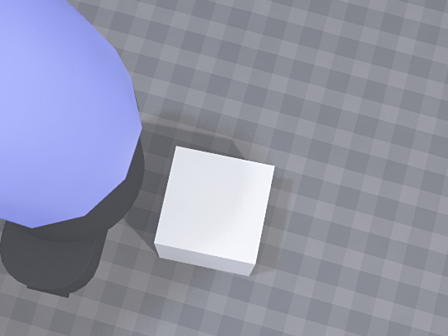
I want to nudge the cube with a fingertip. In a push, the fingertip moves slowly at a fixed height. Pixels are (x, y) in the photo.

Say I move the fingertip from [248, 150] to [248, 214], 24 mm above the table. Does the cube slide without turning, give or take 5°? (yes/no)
no
